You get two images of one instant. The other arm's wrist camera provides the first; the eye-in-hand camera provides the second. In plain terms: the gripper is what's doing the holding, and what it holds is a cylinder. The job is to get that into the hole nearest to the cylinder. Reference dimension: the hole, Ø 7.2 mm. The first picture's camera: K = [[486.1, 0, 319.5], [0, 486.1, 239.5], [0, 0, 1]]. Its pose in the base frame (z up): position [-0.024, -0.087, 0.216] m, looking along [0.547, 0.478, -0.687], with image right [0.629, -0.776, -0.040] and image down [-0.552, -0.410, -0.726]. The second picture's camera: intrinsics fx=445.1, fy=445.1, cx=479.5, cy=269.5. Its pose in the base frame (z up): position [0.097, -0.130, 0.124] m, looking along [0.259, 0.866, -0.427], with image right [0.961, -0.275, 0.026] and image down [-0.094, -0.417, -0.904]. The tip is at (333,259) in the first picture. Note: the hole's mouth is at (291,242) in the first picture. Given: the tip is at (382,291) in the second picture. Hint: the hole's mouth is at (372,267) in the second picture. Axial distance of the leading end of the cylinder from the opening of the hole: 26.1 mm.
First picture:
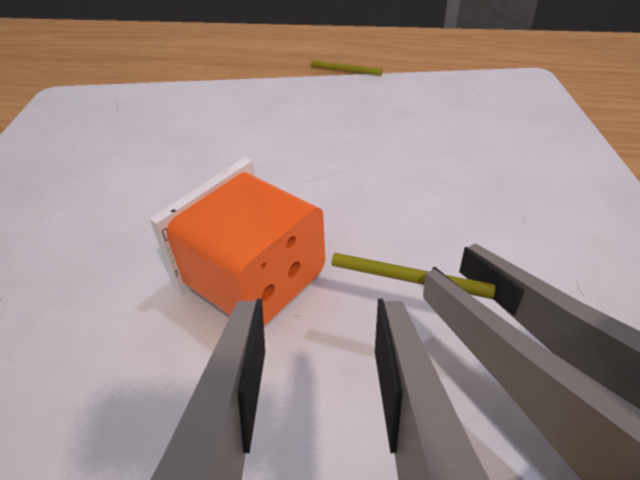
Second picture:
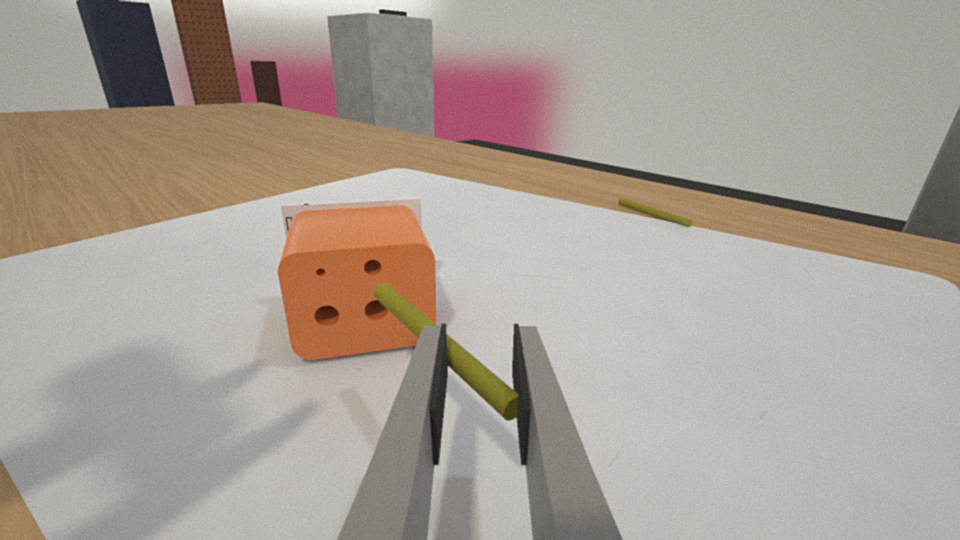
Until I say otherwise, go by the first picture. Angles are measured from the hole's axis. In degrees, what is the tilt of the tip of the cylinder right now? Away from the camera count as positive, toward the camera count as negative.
-12°
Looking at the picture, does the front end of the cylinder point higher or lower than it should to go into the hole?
lower
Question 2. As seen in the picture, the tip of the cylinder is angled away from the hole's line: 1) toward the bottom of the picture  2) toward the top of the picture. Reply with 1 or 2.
1
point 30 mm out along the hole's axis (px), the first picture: (337,267)
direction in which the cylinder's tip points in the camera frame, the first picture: [-0.94, -0.18, 0.27]
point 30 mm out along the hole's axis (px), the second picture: (378,302)
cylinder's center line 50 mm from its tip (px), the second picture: (457,358)
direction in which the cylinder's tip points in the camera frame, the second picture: [-0.59, -0.35, 0.73]
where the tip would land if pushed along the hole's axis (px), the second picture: (376,262)
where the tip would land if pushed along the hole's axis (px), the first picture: (293,237)
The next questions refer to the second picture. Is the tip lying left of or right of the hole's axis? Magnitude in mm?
right, 2.0 mm
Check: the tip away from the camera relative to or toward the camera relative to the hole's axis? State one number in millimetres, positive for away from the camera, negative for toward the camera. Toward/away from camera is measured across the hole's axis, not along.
-2.0
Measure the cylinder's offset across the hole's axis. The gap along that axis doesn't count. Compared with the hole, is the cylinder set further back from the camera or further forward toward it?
Further forward
